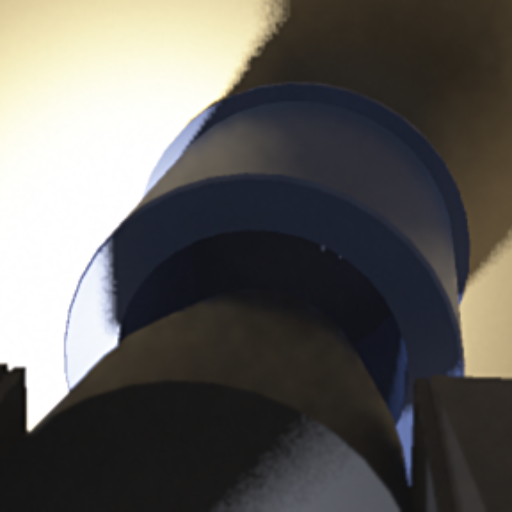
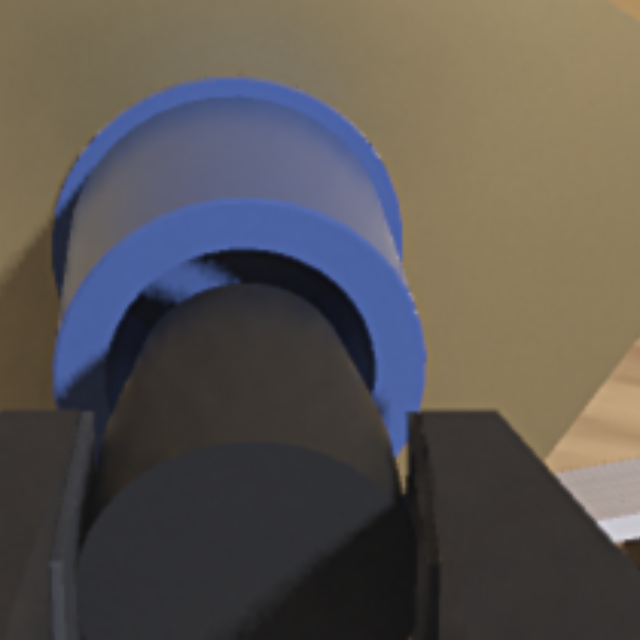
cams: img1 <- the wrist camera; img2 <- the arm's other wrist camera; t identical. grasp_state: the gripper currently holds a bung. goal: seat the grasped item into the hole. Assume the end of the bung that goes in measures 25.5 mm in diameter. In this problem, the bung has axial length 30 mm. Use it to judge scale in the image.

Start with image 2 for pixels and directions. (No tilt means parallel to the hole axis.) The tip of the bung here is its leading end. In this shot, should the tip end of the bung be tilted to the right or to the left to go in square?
It should be tilted to the left.
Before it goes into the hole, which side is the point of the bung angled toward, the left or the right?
It's angled toward the right.
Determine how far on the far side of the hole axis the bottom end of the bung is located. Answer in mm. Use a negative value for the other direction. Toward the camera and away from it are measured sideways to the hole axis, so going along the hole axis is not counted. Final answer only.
-1.4
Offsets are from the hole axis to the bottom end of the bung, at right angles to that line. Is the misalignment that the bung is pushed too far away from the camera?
No
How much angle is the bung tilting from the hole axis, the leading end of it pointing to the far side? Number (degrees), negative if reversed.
-6
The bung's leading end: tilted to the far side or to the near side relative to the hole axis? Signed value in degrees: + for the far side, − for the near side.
-6
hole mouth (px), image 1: [260, 370]
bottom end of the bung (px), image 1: [255, 400]
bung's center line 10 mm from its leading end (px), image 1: [237, 453]
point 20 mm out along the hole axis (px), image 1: [214, 508]
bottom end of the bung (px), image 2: [242, 374]
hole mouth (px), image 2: [241, 375]
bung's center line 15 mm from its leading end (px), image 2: [245, 473]
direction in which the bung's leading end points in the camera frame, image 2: [-0.05, -0.30, 0.95]
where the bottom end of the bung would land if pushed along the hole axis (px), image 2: [241, 362]
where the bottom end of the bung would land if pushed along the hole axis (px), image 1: [259, 385]
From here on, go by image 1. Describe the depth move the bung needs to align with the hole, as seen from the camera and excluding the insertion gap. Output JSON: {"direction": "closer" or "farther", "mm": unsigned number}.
{"direction": "closer", "mm": 1.4}
